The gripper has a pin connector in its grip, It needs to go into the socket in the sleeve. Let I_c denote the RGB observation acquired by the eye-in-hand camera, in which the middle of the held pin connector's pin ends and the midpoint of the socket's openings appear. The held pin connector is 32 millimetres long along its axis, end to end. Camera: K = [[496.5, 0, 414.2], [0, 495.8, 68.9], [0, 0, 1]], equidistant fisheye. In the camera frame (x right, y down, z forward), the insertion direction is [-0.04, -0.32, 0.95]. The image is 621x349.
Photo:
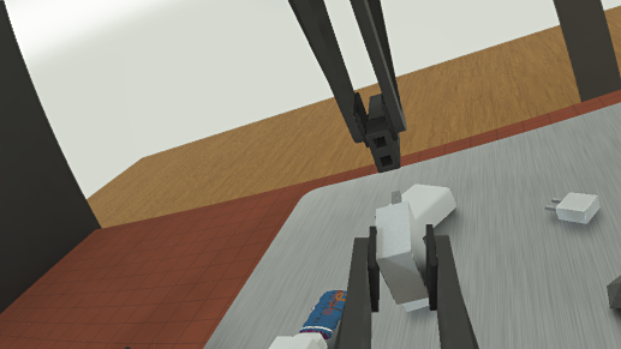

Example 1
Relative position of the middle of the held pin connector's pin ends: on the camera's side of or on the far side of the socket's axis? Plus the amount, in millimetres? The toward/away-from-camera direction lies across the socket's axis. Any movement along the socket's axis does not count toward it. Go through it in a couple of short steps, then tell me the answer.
Tip at (400, 205), socket at (383, 152)
Gap along the axis ≈ 36.6 mm
Pushed straight in, it lands at (398, 147)
Its miss has a component of 4.6 px towards the camera
Scale that way ≈ 2.42 px/mm
Offset = 4.6 / 2.42 = 1.9 mm
Answer: 1.9 mm to the camera's side
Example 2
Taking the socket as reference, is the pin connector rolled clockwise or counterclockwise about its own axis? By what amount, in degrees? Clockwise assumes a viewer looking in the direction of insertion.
1° counterclockwise
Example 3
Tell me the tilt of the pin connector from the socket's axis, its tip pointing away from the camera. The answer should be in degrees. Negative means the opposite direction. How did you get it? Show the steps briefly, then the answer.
If it were straight, the pin connector would be seen about 34° from end-on
It's seen about 35° from end-on
Its rear end leans 35 - 34 = 1° away from the camera, so its tip points towards the camera
Answer: -1
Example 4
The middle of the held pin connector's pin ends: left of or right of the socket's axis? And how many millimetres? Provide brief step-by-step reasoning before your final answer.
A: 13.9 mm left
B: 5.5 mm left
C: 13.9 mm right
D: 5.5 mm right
Tip at (400, 205), socket at (383, 152)
Gap along the axis ≈ 36.6 mm
Pushed straight in, it lands at (398, 147)
Its miss has a component of 15.3 px right
Scale that way ≈ 2.76 px/mm
Offset = 15.3 / 2.76 = 5.5 mm
Answer: D
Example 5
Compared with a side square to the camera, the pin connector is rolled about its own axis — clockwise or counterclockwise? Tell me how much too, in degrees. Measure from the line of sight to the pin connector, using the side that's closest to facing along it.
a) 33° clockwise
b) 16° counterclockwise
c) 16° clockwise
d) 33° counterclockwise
b
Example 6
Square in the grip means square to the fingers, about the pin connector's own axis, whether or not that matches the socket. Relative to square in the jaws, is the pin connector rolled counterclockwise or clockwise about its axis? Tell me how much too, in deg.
16° counterclockwise
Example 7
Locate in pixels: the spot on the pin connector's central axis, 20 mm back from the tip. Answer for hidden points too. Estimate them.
(402, 247)
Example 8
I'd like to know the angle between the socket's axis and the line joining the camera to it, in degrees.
28
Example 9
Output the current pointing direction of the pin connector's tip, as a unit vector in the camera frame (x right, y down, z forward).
[-0.04, -0.32, 0.94]
